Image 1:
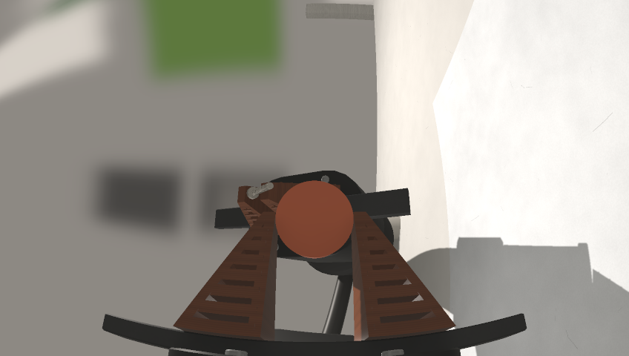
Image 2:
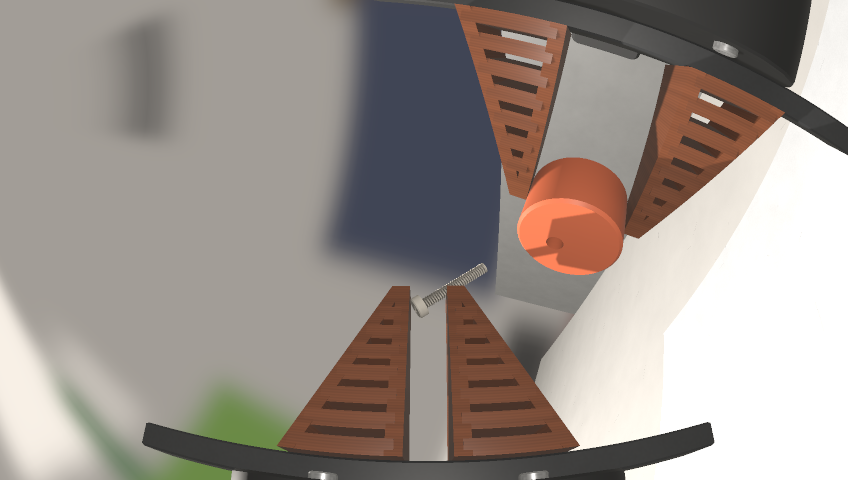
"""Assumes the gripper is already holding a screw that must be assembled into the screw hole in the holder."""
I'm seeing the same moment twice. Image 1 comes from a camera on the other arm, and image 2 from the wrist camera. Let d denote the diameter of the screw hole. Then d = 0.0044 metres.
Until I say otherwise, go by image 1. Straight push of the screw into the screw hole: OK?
No. Tilt the screw's back end 33 deg right and 3 deg down in the image, pivoting on its tip. Move the screw 15.4 mm right and 14.9 mm down in the image. Then slide it straight in.
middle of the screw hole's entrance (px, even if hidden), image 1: (306, 219)
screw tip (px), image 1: (270, 185)
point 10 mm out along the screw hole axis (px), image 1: (307, 223)
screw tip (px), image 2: (484, 267)
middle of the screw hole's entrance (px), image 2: (554, 243)
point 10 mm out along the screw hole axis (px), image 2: (545, 275)
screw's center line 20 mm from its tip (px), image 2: (421, 305)
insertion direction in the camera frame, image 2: [0.42, -0.73, 0.55]
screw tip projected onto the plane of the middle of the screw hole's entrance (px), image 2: (488, 257)
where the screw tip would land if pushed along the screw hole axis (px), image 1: (269, 183)
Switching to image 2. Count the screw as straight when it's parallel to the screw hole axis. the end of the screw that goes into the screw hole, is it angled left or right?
right
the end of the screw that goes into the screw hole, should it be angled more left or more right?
left
